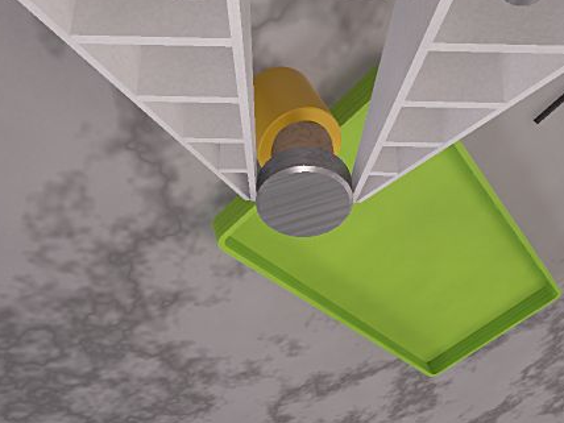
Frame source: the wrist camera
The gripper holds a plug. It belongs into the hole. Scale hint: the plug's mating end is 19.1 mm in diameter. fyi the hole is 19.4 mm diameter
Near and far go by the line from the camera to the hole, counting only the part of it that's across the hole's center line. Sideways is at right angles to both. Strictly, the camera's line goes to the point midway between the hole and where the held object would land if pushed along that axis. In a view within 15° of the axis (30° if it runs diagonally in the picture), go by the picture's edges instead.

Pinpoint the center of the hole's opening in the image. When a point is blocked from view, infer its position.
(300, 149)
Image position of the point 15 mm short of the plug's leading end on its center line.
(303, 180)
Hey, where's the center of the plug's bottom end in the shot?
(302, 147)
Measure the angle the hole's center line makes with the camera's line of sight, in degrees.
37
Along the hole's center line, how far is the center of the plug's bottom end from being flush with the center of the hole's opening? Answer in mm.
4 mm
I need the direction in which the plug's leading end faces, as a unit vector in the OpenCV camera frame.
[0.01, -0.81, 0.59]
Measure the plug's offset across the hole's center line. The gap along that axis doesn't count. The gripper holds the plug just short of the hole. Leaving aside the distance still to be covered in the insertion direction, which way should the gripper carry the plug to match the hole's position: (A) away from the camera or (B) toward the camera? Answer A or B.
A
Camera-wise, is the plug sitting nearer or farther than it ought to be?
nearer
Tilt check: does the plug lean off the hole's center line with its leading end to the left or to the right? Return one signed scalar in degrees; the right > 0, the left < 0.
17
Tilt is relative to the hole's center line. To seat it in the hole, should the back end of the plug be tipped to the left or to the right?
right
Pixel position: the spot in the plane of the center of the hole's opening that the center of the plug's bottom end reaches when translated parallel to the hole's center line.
(298, 139)
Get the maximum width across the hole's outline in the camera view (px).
63
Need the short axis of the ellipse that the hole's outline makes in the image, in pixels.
50
